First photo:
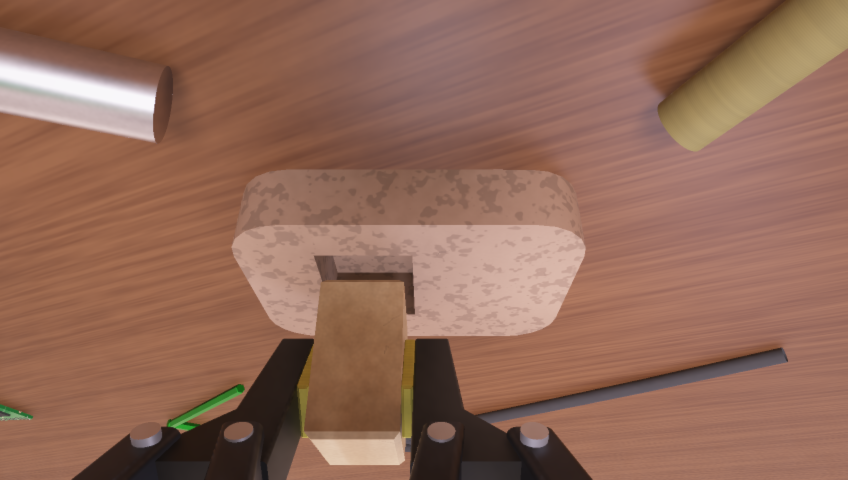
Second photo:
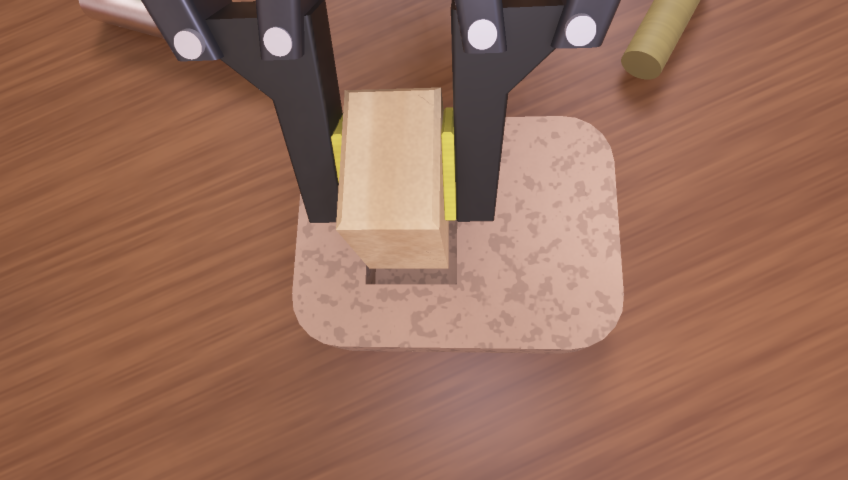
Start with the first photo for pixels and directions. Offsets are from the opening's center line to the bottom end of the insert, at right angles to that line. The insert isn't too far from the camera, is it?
No, it isn't.
